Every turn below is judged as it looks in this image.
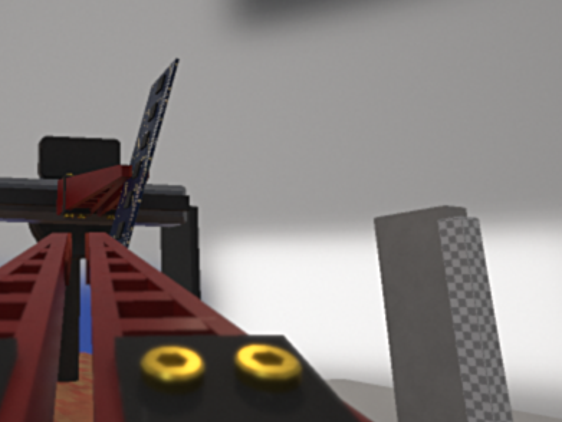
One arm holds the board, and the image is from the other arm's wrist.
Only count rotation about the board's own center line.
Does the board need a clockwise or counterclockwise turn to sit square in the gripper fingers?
Counterclockwise
